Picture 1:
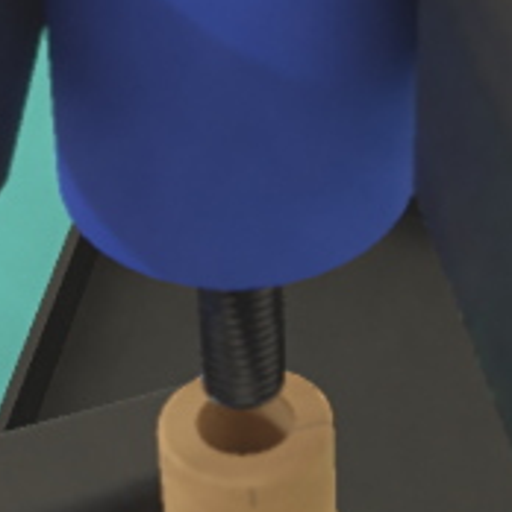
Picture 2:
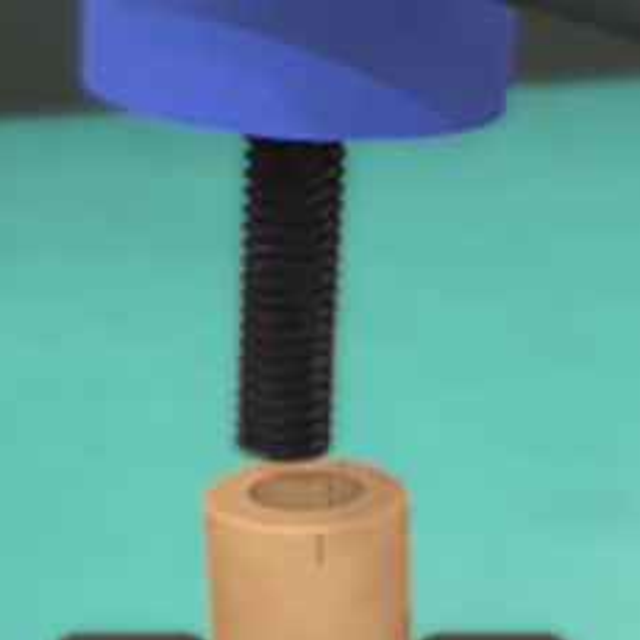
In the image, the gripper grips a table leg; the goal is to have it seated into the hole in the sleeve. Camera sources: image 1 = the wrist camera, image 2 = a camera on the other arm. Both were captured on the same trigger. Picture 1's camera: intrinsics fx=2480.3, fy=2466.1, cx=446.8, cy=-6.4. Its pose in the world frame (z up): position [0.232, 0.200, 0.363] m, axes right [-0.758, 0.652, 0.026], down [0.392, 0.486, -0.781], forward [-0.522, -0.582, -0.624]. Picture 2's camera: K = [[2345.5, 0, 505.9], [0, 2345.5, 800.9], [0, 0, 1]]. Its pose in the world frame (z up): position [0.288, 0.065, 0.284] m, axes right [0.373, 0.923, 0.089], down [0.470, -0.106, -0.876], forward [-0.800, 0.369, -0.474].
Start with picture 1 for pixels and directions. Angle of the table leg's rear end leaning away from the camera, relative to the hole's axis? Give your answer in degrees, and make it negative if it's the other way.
-5

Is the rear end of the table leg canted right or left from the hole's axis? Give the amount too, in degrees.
right, 1°

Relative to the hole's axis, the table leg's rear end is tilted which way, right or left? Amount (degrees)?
right, 1°

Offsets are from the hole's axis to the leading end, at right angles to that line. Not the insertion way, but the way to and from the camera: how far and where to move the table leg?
1.3 mm closer to the camera

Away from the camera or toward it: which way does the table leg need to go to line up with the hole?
toward
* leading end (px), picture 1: (243, 380)
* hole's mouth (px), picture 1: (245, 420)
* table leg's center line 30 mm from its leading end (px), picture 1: (234, 42)
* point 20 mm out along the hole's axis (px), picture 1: (231, 191)
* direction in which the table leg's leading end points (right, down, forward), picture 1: [-0.03, 0.79, 0.62]
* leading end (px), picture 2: (282, 447)
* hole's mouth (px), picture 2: (305, 490)
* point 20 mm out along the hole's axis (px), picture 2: (290, 142)
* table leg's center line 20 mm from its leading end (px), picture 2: (297, 94)
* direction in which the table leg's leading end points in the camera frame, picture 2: [-0.08, 0.88, 0.47]
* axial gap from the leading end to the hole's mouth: 2.5 mm
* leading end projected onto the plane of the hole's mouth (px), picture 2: (284, 488)
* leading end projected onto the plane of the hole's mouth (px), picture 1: (245, 407)

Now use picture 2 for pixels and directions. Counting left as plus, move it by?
-1.2 mm

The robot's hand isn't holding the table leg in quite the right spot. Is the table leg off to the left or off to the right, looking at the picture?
It's off to the left.
